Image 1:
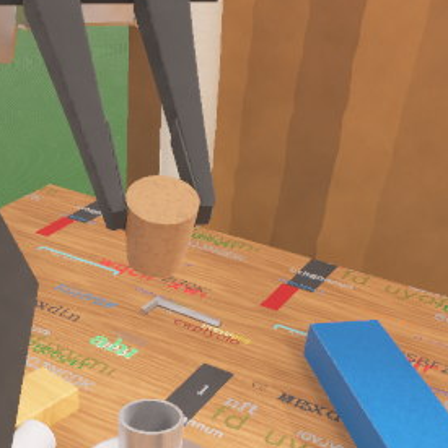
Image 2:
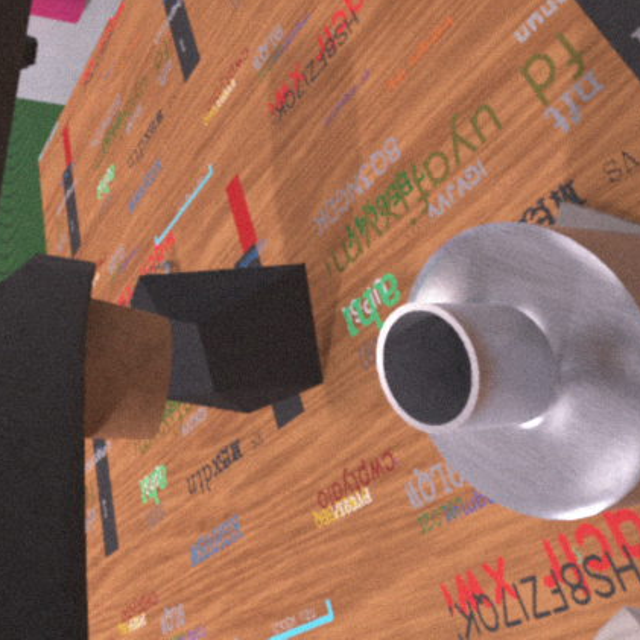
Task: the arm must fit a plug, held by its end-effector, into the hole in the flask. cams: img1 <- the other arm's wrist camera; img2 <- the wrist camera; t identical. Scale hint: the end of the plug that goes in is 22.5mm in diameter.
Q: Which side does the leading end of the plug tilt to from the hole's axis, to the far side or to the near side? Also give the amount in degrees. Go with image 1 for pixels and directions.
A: far side, 23 degrees

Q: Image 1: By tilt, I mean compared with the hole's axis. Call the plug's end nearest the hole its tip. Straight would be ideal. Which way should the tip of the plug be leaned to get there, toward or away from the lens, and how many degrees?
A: Toward the lens, 23°
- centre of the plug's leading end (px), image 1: [155, 257]
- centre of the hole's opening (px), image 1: [150, 415]
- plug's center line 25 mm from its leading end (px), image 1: [162, 199]
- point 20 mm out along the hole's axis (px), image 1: [152, 372]
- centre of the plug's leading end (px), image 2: [158, 376]
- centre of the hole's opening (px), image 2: [424, 366]
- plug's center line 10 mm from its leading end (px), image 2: [101, 368]
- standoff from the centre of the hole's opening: 66.9 mm
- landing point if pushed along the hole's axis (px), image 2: [423, 364]
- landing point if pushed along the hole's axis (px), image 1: [150, 416]

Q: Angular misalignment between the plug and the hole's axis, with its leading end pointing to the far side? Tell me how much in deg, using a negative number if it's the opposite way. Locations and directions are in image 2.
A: -21

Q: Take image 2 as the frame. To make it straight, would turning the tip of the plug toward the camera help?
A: No
